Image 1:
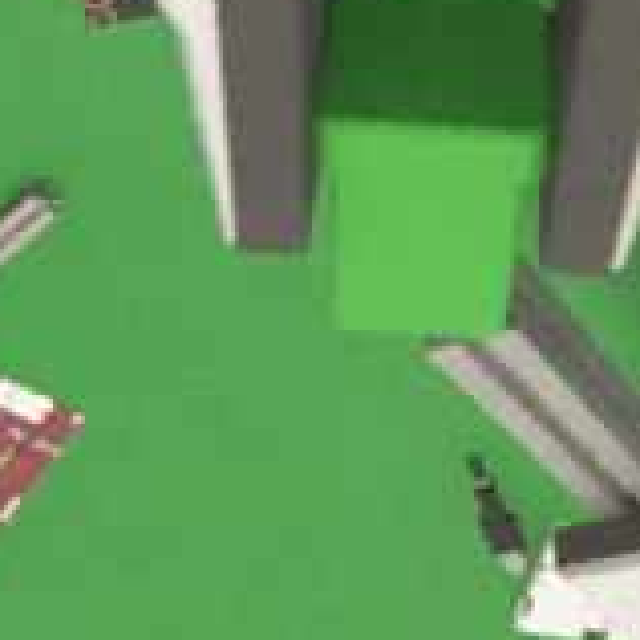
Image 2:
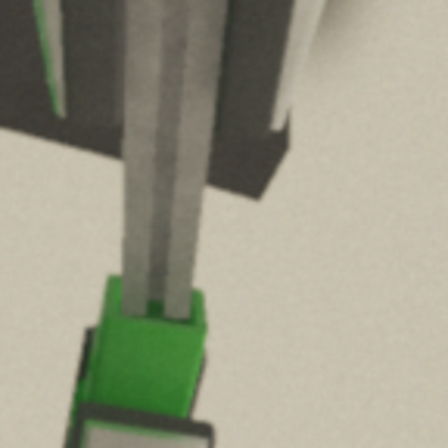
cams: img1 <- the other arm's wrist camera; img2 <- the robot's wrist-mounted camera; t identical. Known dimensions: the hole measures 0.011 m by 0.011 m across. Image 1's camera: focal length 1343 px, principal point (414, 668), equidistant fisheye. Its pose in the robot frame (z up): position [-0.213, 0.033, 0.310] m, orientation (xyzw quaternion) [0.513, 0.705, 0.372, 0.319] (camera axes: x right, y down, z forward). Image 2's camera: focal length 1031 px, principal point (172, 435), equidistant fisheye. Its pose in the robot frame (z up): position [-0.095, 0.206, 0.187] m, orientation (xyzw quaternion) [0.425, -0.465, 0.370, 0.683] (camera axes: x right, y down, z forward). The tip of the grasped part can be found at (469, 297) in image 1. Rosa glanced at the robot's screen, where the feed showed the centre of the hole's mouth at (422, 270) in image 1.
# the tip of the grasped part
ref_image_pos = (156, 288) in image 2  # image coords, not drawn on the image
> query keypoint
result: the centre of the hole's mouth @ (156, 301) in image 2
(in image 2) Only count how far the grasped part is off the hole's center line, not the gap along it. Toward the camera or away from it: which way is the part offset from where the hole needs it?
Toward

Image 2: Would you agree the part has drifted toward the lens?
Yes

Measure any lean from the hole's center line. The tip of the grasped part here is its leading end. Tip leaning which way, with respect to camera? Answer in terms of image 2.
Away from the camera.

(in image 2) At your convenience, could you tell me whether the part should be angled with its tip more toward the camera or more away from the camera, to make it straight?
Toward

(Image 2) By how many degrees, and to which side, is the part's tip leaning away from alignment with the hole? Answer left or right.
5 degrees, right
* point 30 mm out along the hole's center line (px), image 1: (410, 446)
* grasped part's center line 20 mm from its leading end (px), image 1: (551, 385)
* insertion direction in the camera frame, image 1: [0.04, -0.42, -0.91]
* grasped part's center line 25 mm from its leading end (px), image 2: (164, 183)
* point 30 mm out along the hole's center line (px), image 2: (198, 121)
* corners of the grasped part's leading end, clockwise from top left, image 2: (125, 259), (191, 263), (188, 318), (121, 314)
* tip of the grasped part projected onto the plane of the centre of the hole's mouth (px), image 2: (150, 314)
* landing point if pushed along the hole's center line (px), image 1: (472, 267)

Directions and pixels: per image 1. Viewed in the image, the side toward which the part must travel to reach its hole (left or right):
Left
